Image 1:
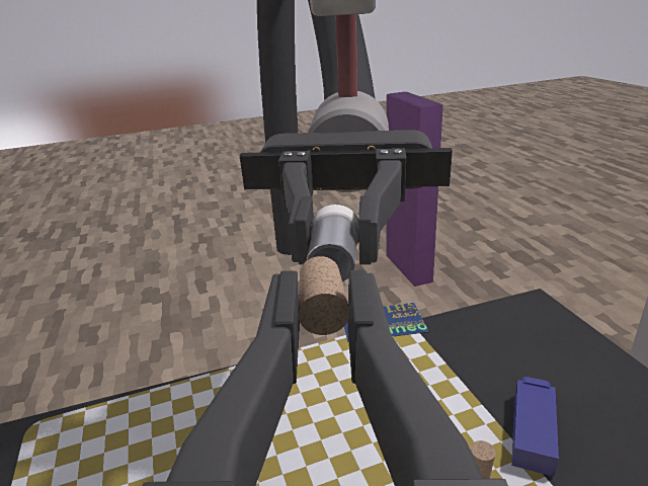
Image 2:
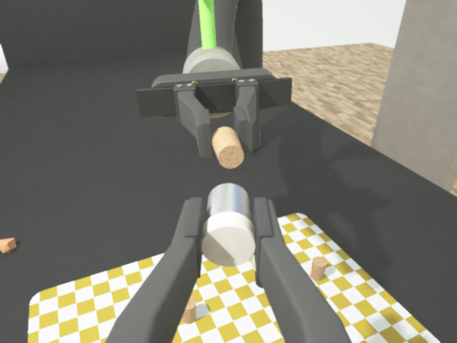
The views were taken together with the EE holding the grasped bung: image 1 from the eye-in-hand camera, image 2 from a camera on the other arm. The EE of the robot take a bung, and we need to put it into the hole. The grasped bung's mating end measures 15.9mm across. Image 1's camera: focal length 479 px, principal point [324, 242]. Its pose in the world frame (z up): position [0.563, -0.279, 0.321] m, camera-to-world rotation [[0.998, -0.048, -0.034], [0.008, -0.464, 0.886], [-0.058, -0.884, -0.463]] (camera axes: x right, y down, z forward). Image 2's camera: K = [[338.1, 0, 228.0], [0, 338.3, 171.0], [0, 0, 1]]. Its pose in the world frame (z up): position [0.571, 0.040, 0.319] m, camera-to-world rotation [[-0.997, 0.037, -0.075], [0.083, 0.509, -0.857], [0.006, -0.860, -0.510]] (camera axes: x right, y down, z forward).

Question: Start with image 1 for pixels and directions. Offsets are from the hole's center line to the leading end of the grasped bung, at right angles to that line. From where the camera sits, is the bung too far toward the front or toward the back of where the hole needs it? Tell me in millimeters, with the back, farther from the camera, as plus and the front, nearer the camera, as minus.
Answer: -11.7 mm

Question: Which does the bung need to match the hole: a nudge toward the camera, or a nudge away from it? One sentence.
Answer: It needs a nudge away from the camera.

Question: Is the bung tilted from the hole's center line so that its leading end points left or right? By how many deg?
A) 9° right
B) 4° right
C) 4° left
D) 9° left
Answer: D

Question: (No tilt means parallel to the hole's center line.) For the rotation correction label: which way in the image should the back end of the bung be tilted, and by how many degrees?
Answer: Left, 9°

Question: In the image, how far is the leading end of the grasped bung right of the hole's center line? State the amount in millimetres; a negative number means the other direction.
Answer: -3.8

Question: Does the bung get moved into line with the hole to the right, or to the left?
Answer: right

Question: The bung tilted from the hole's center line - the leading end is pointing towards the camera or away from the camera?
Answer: away

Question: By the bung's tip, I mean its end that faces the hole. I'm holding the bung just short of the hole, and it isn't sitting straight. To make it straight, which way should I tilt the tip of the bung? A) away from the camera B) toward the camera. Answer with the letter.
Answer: B
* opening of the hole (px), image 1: [330, 264]
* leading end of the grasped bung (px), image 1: [319, 273]
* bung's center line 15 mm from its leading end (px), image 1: [322, 297]
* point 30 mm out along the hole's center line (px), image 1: [324, 307]
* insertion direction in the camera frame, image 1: [0.09, -0.49, 0.87]
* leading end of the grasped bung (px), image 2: [231, 157]
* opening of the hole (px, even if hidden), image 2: [228, 200]
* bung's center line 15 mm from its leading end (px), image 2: [227, 146]
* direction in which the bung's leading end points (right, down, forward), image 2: [0.16, 0.48, -0.86]
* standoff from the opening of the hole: 25.5 mm
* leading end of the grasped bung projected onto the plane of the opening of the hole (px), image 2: [231, 180]
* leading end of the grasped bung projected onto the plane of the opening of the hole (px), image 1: [325, 239]
